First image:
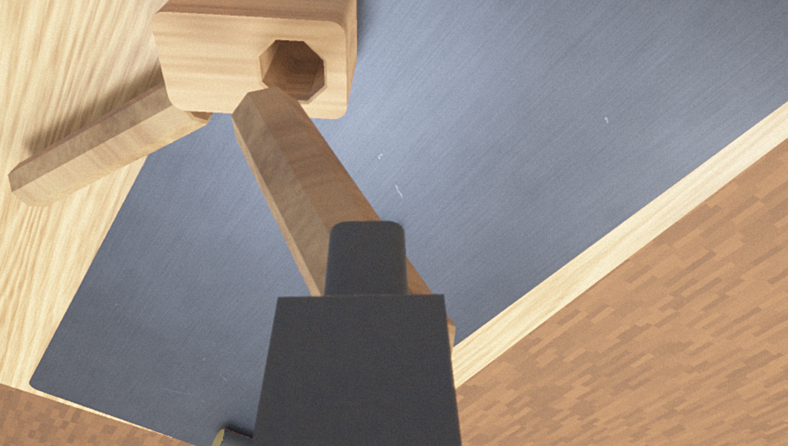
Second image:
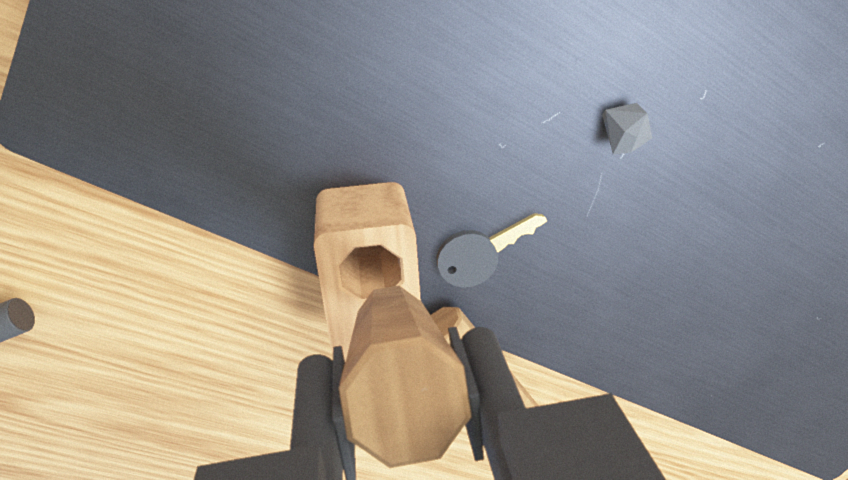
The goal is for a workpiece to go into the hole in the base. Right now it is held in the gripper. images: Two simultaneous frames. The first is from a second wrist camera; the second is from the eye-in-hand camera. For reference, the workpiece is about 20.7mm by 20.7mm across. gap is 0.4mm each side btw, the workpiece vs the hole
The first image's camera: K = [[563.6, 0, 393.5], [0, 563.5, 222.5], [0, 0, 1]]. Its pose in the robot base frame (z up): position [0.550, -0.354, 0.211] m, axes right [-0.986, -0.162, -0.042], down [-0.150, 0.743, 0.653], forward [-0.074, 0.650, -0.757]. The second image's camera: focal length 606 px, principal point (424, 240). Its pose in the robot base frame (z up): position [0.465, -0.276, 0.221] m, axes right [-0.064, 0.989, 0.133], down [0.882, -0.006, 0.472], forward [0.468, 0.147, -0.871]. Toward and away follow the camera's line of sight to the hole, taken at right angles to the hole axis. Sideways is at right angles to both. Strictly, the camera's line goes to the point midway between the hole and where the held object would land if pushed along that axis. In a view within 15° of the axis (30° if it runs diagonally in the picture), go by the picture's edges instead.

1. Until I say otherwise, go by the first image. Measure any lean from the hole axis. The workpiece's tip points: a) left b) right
a

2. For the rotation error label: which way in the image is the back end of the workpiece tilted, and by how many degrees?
Right, 25°

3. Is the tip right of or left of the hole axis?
Left

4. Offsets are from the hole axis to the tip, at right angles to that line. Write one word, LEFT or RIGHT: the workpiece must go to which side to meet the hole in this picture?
RIGHT

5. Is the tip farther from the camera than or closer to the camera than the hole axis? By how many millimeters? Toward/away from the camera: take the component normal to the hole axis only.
Farther, 6.4 mm

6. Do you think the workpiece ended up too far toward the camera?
No
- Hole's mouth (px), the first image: (291, 72)
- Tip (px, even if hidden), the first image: (266, 117)
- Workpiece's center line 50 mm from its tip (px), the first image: (320, 211)
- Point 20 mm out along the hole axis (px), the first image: (280, 101)
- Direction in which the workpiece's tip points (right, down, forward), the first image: [-0.43, -0.59, 0.68]
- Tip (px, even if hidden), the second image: (391, 318)
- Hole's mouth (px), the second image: (370, 274)
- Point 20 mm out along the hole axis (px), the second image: (374, 306)
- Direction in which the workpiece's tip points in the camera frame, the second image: [-0.08, -0.01, 1.00]
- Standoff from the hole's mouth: 21.6 mm
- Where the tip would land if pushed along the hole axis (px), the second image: (386, 283)
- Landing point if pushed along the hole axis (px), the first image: (279, 85)
